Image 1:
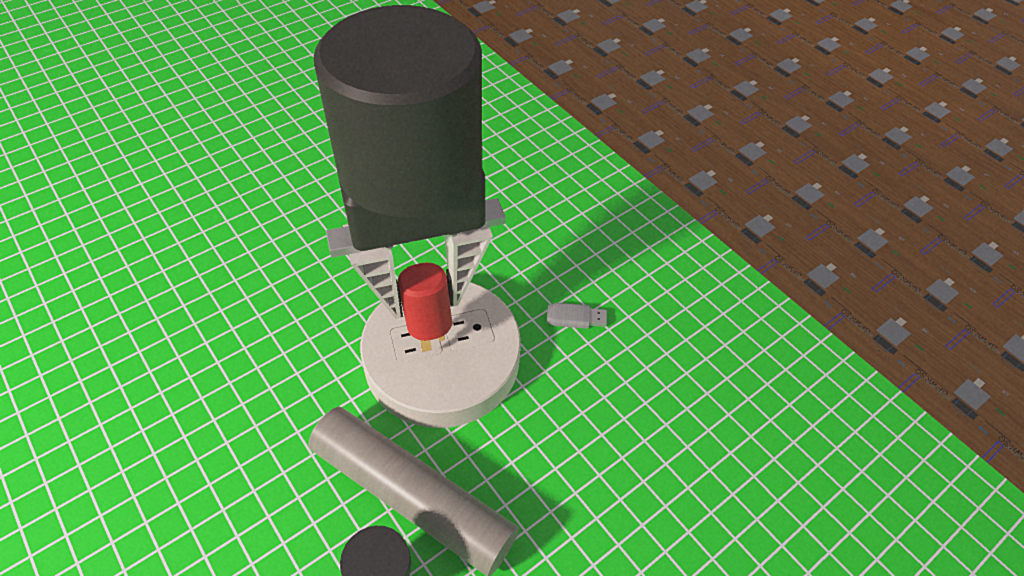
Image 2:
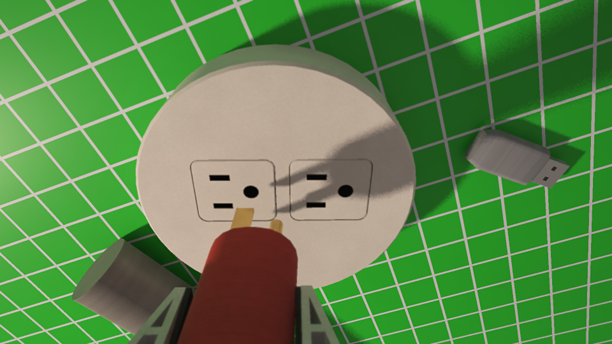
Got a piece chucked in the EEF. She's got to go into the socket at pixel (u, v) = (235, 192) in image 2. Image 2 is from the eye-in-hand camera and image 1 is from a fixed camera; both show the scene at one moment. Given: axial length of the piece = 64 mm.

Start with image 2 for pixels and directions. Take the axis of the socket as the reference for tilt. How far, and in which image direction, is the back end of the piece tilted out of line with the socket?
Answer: 2.8° to the left
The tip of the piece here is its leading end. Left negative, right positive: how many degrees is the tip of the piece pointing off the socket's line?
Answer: 2.8°
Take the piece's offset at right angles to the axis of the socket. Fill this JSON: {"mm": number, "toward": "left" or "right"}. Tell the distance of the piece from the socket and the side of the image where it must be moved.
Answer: {"mm": 11.1, "toward": "left"}
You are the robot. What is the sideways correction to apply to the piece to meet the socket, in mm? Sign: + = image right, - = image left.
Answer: -11.1 mm
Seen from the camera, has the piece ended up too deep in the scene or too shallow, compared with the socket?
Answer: Too deep
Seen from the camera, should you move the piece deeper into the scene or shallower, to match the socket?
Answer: Shallower
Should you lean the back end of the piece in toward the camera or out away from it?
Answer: away
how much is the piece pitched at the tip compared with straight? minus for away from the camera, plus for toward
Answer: -2.3°
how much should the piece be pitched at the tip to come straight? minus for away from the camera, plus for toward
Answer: +2.3°
